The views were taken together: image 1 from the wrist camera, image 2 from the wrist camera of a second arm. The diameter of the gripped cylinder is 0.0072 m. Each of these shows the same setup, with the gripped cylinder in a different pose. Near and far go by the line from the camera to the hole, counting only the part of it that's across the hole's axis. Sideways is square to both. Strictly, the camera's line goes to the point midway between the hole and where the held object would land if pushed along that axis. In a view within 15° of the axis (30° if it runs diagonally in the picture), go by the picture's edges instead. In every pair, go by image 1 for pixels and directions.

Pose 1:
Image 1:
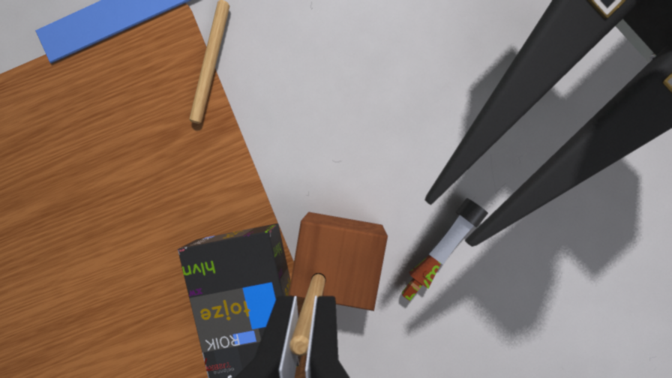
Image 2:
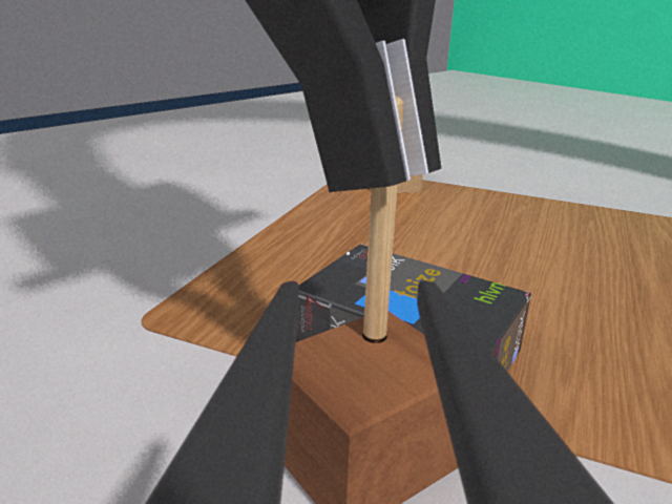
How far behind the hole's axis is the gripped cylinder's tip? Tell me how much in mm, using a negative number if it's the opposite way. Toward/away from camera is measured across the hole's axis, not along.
0.0
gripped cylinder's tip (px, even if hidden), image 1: (318, 280)

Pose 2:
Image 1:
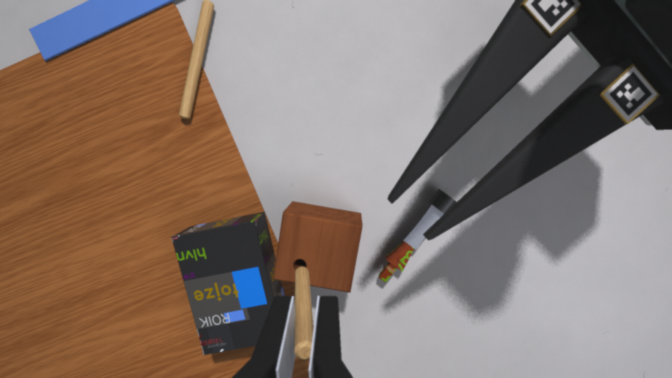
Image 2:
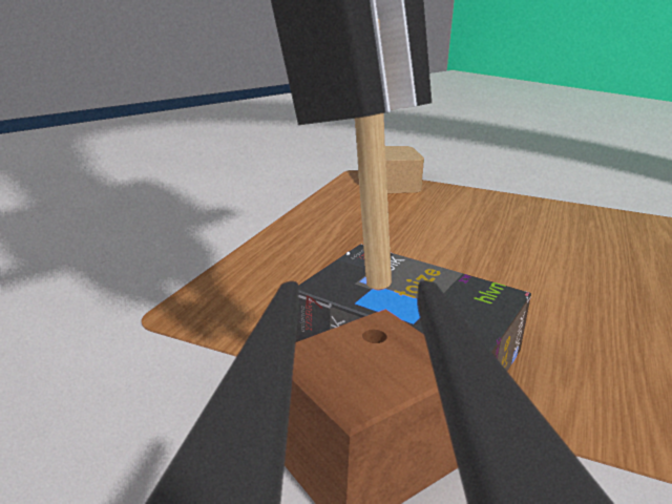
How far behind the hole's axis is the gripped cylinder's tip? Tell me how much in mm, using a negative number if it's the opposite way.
-4.8
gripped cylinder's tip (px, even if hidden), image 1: (301, 272)

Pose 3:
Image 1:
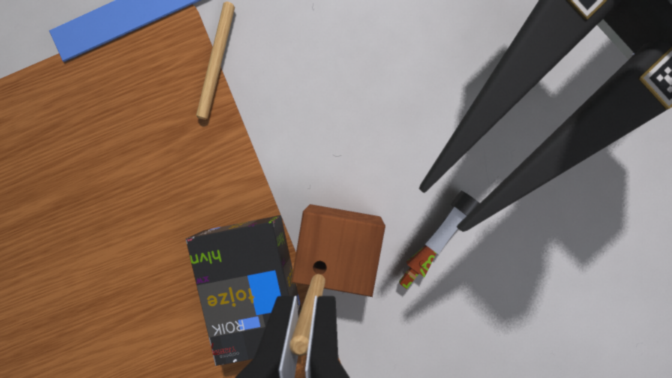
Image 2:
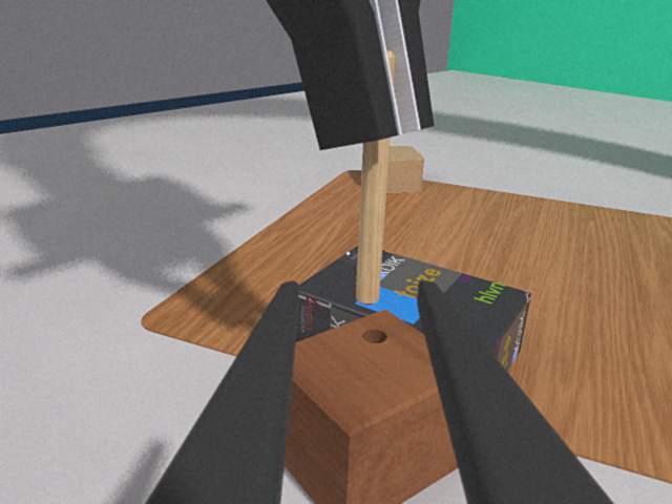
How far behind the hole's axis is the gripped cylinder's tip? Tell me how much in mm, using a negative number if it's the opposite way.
3.4
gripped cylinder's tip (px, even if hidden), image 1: (318, 280)

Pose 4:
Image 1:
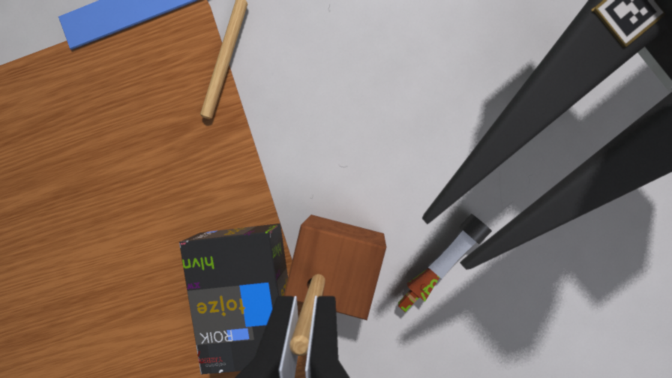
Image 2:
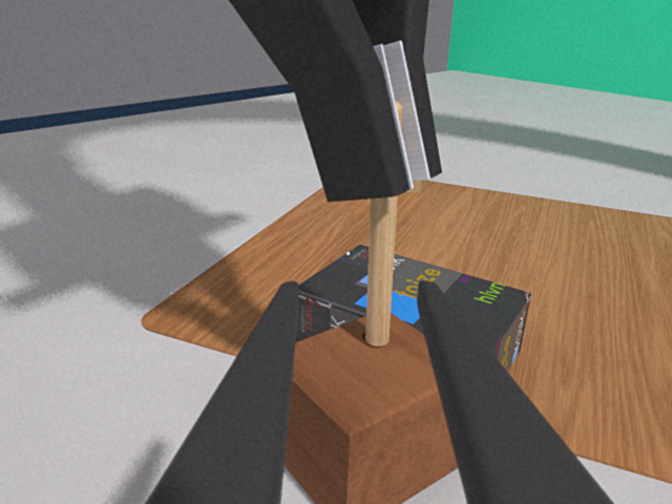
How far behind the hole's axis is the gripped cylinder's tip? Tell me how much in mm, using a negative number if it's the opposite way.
-3.5
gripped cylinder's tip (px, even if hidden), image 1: (318, 280)

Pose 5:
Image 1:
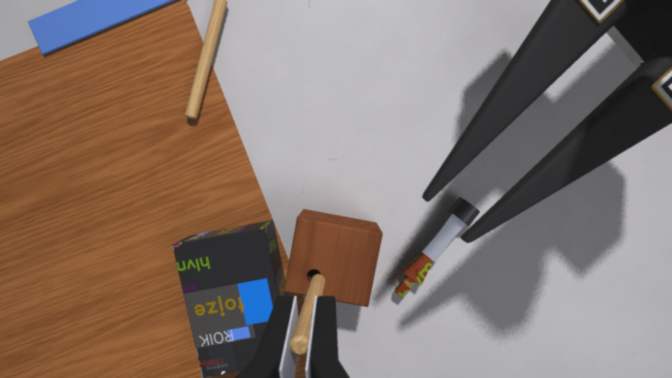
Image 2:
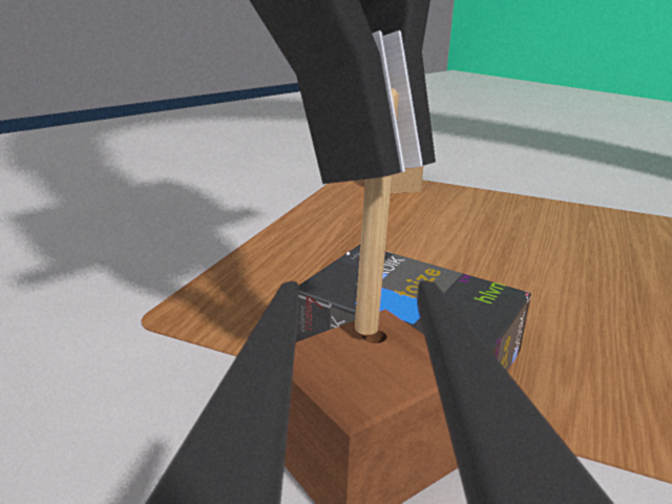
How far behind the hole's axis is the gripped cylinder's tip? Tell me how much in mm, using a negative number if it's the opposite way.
0.9
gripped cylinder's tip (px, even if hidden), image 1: (318, 280)
